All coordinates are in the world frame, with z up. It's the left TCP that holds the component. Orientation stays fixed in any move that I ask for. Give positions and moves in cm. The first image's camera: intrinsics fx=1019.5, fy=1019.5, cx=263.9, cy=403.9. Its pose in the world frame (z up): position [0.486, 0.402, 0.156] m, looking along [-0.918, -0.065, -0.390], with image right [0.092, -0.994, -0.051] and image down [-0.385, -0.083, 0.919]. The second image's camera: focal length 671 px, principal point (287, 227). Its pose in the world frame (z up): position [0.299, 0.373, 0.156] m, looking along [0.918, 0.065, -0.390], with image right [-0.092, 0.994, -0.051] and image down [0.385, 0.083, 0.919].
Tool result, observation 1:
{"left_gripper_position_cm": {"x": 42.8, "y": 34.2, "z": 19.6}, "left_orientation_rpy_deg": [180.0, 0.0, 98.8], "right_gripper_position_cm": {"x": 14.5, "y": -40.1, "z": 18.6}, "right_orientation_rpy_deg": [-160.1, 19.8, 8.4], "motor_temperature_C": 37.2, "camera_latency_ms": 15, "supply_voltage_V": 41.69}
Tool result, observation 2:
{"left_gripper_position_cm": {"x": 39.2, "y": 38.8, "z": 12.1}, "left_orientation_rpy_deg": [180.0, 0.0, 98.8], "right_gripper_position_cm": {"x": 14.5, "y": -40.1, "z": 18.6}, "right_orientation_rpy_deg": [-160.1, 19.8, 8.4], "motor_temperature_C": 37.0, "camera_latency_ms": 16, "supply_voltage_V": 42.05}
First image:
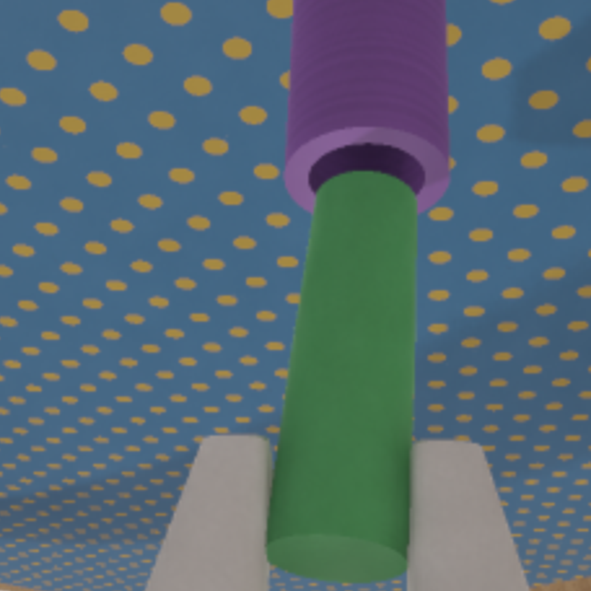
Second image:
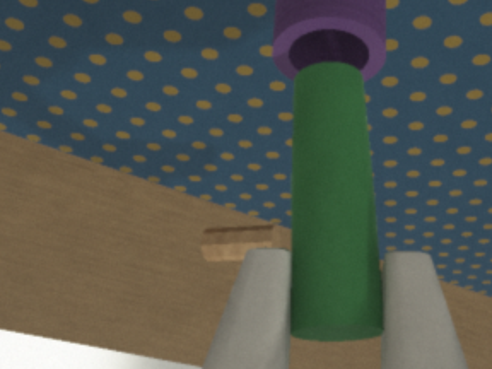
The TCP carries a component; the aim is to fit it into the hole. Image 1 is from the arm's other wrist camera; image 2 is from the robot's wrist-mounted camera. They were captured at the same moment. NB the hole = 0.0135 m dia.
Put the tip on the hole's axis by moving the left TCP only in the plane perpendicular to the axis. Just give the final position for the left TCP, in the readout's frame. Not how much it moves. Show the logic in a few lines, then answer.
Now at {"x": 39.2, "y": 38.8, "z": 12.1}
Move by {"x": -0.1, "y": 0.0, "z": 0.0}
x: 39.2 - 0.1 = 39.1
y: 38.8 + 0.0 = 38.8
z: 12.1 + 0.0 = 12.1
So: {"x": 39.1, "y": 38.8, "z": 12.1}
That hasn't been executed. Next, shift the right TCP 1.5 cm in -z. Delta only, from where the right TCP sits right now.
{"x": 0.0, "y": 0.0, "z": -1.5}
